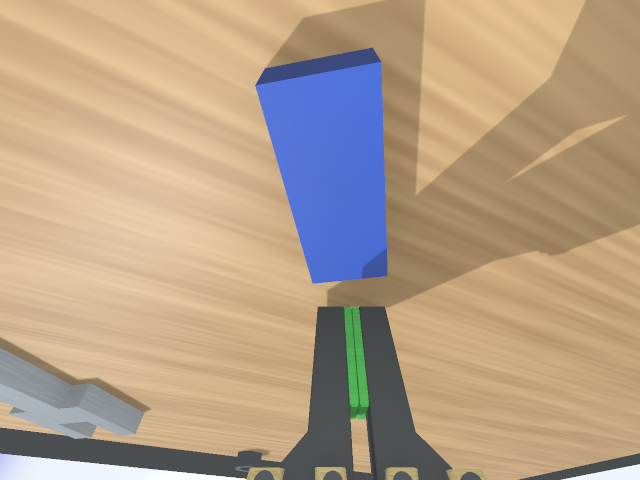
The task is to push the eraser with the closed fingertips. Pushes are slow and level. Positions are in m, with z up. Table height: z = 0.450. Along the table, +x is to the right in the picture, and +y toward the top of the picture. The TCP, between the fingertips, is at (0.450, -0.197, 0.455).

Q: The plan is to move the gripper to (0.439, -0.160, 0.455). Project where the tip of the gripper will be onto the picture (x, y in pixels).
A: (322, 237)

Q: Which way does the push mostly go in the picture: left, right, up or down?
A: up

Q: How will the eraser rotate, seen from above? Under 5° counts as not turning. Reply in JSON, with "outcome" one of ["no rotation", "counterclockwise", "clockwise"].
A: {"outcome": "clockwise"}
